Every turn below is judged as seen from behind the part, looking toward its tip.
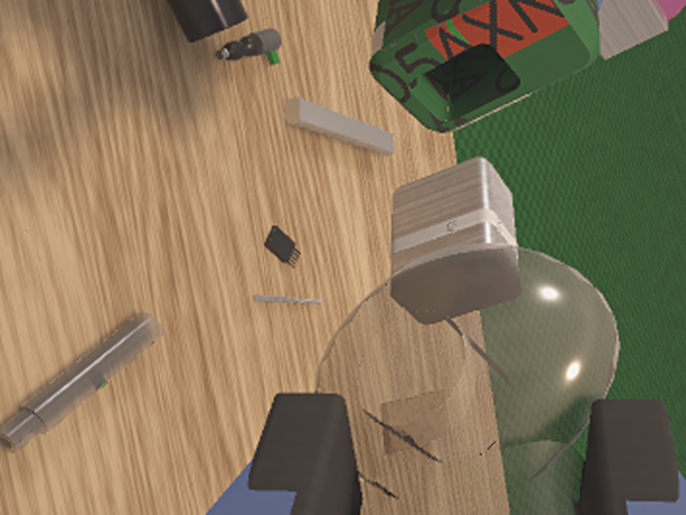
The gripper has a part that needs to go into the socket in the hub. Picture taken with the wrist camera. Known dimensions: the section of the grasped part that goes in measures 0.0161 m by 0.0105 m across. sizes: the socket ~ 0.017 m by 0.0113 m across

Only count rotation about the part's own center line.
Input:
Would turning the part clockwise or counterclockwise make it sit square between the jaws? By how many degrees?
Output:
Clockwise, 24 deg
